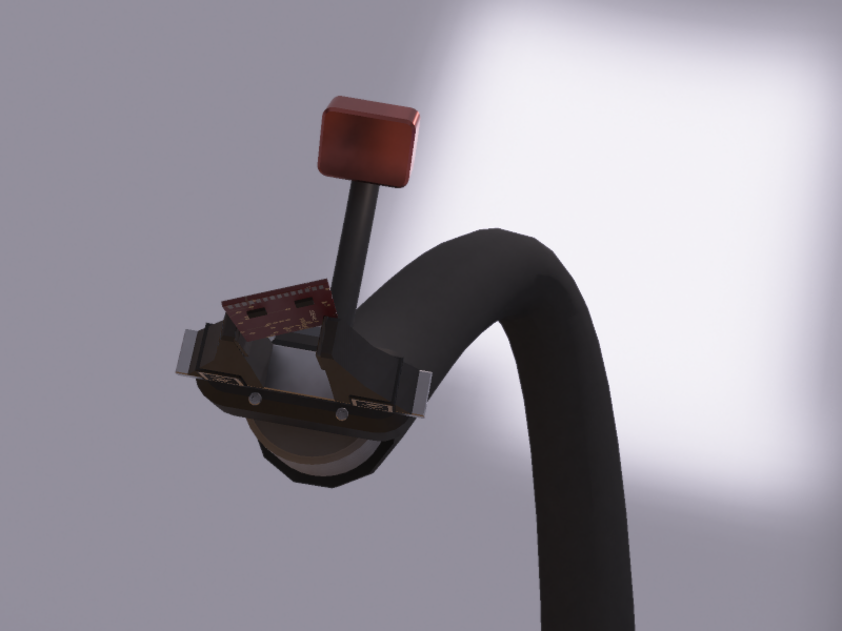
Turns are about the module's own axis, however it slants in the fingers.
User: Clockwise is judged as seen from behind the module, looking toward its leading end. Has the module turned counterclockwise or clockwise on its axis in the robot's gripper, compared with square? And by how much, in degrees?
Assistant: clockwise, 23°
